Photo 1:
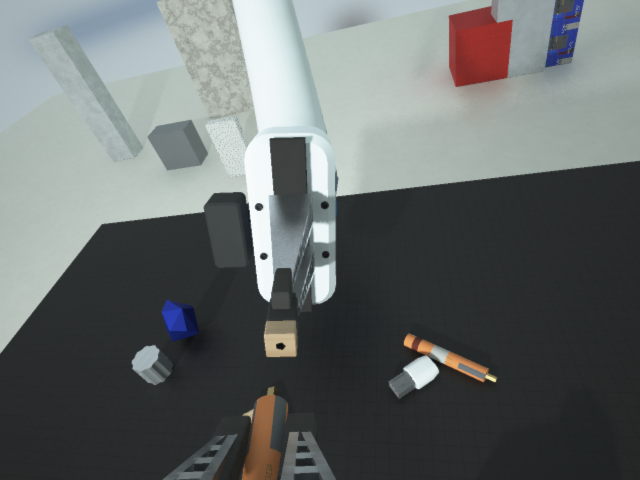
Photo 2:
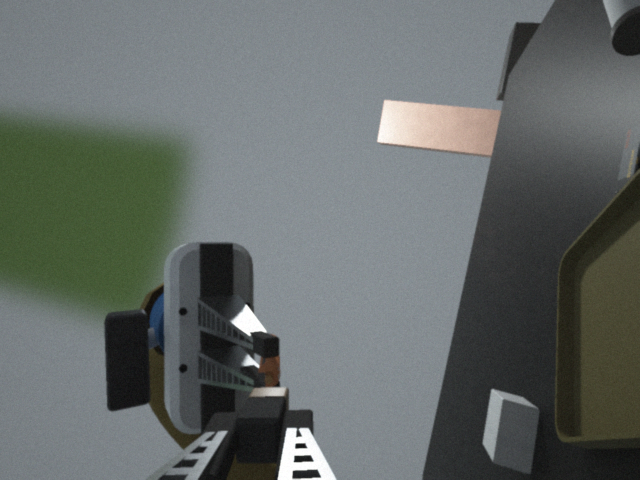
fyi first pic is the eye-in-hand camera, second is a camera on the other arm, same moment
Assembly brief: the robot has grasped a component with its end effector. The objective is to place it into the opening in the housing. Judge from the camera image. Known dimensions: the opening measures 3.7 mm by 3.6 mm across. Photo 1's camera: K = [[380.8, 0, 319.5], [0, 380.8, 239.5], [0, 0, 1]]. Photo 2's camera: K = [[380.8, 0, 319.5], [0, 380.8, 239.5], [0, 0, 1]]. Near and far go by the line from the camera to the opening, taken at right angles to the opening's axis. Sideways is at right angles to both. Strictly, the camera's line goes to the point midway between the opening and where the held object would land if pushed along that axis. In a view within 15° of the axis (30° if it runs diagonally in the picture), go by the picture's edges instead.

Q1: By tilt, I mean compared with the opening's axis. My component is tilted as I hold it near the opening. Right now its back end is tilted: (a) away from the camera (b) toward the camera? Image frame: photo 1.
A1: b
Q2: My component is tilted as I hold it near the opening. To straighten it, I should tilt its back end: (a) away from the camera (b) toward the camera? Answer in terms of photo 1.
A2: a
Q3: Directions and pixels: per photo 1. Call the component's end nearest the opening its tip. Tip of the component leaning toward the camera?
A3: No
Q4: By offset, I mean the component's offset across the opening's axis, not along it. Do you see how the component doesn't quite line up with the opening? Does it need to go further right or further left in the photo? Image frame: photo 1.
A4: It needs to go further right.
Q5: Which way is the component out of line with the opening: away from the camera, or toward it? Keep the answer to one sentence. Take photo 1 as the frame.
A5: It is out of line toward the camera.
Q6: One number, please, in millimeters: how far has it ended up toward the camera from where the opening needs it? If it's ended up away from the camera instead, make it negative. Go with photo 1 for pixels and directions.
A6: +4.5 mm
